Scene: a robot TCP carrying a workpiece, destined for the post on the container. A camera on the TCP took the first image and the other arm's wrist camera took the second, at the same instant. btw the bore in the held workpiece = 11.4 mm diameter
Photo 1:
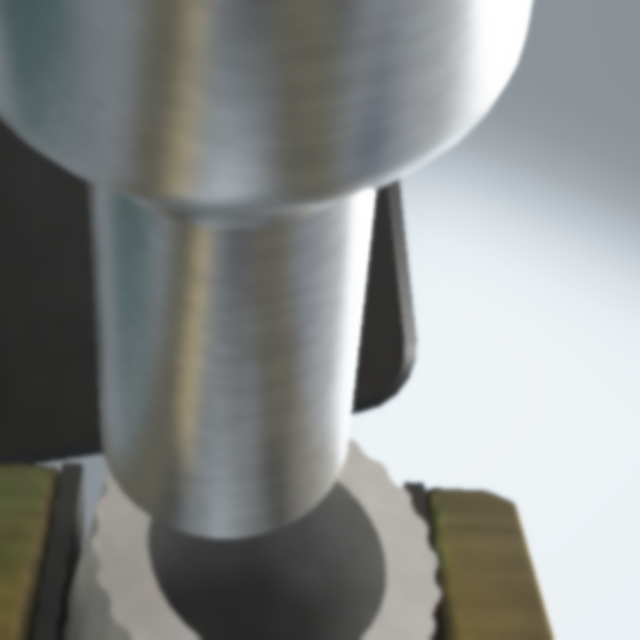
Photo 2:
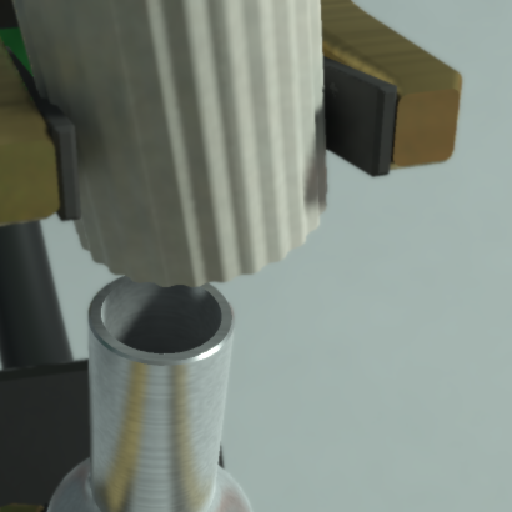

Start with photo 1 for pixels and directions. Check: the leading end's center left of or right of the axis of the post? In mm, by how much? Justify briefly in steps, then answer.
Leading end at [268, 552], post at [223, 433]
Gap along the axis ≈ 9.0 mm
Pushed straight on, it lands at [275, 438]
Its miss has a component of 51.6 px right
Scale that way ≈ 23.32 px/mm
Offset = 51.6 / 23.32 = 2.2 mm
Answer: 2.2 mm right
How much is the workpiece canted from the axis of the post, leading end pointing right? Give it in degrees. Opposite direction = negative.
11
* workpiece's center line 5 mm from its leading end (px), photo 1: [244, 606]
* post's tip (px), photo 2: [161, 312]
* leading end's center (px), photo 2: [198, 202]
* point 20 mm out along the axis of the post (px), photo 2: [174, 46]
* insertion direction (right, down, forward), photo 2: [0.00, 0.77, 0.63]
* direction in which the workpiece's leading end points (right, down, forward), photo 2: [0.19, 0.73, 0.66]
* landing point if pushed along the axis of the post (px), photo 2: [190, 307]
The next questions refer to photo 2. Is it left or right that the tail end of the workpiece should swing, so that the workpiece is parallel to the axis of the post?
right
